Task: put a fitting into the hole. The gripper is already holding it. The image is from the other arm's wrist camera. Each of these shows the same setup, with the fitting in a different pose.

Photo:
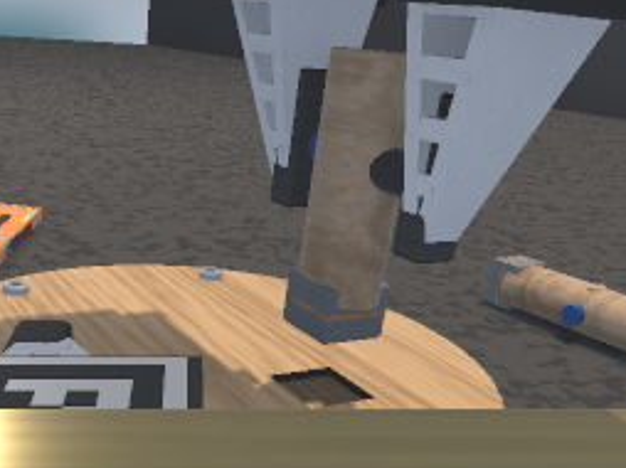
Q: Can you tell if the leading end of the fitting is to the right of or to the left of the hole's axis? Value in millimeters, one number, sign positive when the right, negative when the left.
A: 0.0
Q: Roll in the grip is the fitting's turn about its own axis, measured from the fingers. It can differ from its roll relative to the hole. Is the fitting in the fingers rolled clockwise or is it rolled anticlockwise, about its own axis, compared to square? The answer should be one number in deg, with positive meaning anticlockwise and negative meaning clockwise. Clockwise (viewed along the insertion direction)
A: 0
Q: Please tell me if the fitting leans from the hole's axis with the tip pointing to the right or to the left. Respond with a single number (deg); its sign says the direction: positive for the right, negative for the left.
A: 0
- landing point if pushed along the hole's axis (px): [320, 386]
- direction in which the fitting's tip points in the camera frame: [-0.08, 0.91, 0.41]
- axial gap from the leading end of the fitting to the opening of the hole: 11.5 mm

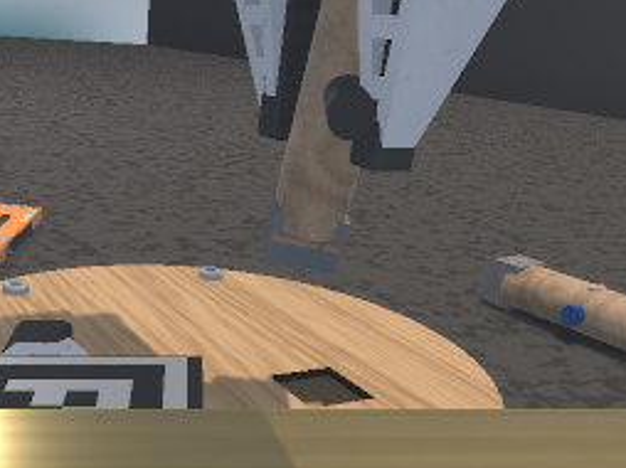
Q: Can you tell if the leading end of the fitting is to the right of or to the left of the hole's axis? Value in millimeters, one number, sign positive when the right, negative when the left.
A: -7.8
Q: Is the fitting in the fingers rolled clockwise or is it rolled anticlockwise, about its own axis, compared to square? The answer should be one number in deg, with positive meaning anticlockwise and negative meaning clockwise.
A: -31
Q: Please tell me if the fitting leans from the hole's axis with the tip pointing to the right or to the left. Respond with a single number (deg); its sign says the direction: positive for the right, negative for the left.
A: -7
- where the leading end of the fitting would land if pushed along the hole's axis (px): [280, 374]
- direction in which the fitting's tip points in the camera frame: [-0.17, 0.81, 0.56]
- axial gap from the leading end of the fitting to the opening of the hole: 23.8 mm

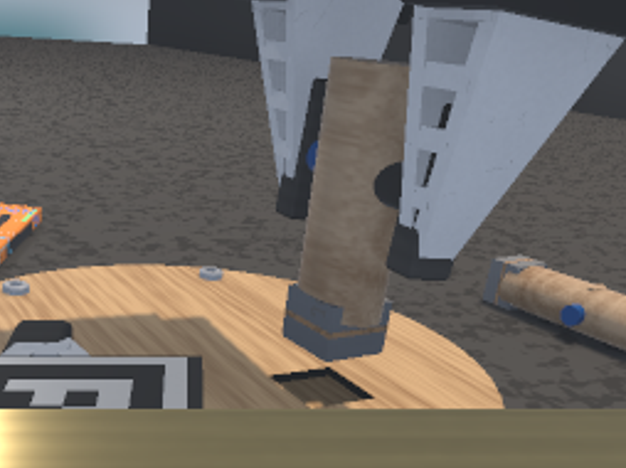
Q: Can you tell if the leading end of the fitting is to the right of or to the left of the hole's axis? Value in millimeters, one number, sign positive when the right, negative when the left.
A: 0.6
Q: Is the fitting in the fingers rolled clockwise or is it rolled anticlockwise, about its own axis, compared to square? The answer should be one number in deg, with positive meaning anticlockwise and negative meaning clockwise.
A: 7
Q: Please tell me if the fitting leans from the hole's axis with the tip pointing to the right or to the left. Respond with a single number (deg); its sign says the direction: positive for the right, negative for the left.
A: 0
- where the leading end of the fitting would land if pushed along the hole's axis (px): [322, 397]
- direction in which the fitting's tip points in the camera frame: [-0.08, 0.91, 0.41]
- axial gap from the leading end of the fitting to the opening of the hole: 10.2 mm

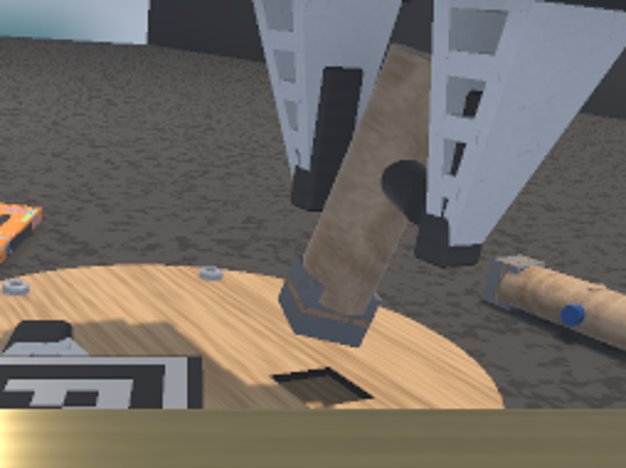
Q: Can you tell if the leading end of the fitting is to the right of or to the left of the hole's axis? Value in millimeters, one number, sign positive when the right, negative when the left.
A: -2.6
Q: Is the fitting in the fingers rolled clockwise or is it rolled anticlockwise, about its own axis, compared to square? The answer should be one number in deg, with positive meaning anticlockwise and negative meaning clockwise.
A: -17
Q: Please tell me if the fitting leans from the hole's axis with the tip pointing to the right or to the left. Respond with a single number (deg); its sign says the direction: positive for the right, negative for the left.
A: -14
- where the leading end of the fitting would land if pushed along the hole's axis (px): [306, 388]
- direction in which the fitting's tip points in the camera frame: [-0.30, 0.83, 0.47]
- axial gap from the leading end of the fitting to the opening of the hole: 12.7 mm

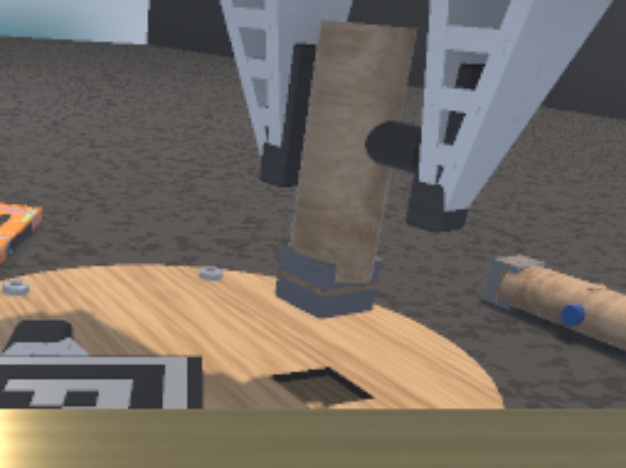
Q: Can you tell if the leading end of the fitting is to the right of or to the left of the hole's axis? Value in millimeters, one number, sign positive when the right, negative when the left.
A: -2.0
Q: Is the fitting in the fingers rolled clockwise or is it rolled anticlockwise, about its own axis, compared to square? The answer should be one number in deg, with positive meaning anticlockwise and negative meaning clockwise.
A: -7
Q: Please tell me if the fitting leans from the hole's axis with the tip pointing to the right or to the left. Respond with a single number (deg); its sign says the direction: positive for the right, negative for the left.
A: 0
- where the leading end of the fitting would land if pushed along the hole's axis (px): [310, 380]
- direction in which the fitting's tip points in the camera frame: [-0.08, 0.91, 0.41]
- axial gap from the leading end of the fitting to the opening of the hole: 15.3 mm

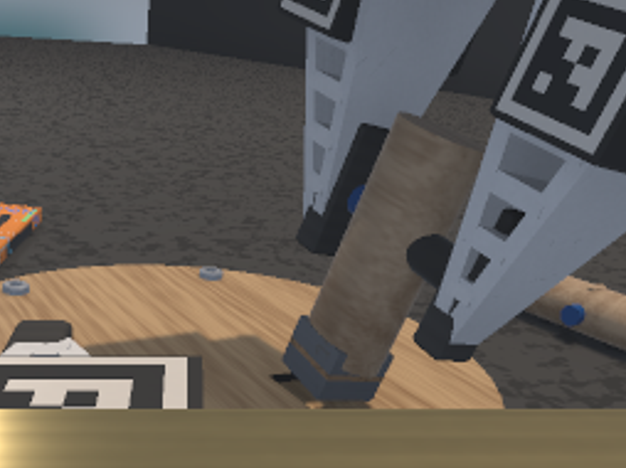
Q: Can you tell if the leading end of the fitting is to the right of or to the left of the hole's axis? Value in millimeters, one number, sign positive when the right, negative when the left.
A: 0.7
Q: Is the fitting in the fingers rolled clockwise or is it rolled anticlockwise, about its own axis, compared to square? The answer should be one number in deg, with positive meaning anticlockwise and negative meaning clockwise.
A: 0
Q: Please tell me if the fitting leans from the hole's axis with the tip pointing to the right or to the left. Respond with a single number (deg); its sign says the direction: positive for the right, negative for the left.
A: -14
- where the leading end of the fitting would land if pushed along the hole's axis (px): [323, 394]
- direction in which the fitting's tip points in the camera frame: [-0.31, 0.83, 0.47]
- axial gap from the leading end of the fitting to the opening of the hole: 2.6 mm

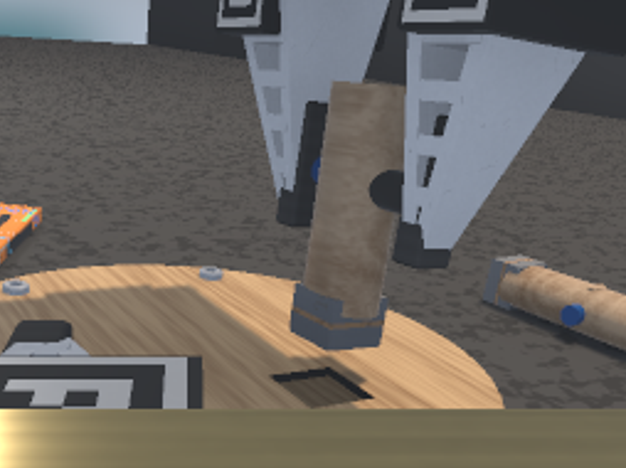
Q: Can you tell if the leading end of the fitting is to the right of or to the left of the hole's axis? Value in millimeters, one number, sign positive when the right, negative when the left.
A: 0.9
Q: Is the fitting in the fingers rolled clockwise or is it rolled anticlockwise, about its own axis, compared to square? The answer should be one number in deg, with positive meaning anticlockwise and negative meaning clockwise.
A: 0
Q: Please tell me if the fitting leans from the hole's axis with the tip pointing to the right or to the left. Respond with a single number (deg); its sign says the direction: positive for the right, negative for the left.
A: 1
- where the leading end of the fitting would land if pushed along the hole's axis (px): [328, 367]
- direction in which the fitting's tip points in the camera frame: [-0.09, 0.93, 0.34]
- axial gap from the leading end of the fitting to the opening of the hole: 6.0 mm

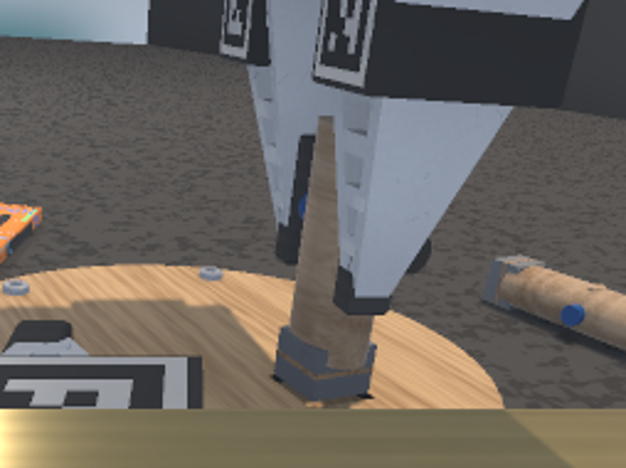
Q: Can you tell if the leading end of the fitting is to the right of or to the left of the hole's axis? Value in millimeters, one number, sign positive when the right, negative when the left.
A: -0.2
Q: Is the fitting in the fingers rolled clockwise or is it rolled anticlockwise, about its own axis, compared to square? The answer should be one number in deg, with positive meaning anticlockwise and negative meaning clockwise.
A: 12
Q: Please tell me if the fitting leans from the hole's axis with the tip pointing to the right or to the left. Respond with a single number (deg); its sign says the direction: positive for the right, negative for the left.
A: 0
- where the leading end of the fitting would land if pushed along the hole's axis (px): [319, 386]
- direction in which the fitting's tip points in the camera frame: [-0.08, 0.91, 0.41]
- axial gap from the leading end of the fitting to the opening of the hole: 0.6 mm
